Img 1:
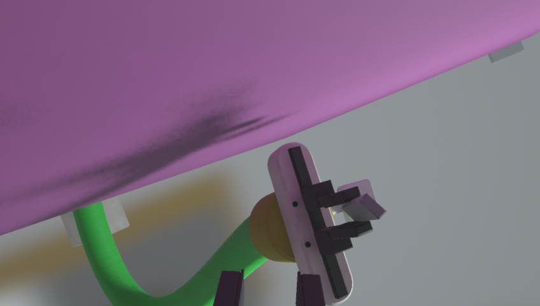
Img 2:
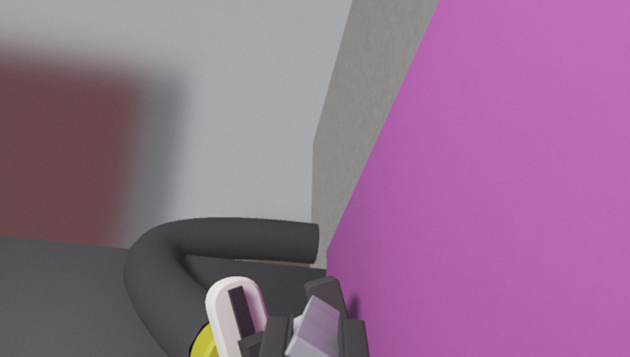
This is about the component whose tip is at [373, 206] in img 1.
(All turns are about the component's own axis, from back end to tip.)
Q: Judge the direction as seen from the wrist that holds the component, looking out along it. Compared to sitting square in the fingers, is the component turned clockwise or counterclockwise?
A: Clockwise
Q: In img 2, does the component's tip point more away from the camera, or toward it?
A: Away
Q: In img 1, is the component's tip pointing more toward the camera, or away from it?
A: Toward
